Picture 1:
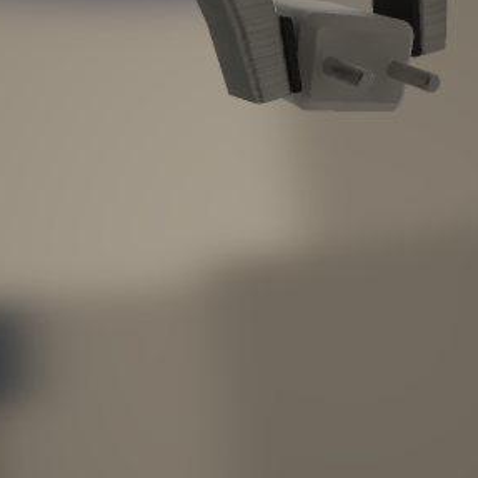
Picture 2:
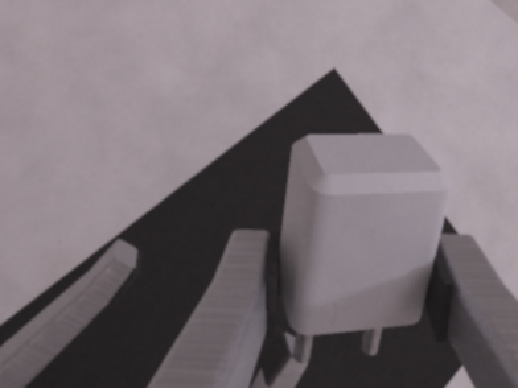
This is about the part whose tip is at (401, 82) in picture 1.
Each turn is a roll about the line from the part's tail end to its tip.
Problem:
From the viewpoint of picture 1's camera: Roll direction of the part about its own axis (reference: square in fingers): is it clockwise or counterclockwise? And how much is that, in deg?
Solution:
14° clockwise

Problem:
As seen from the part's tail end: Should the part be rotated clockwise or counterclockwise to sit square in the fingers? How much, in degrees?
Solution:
14° clockwise

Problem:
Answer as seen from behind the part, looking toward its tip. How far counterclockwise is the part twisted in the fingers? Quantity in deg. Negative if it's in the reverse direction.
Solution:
+14

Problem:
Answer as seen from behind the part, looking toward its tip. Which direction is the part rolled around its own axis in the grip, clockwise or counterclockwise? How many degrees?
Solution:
14° counterclockwise
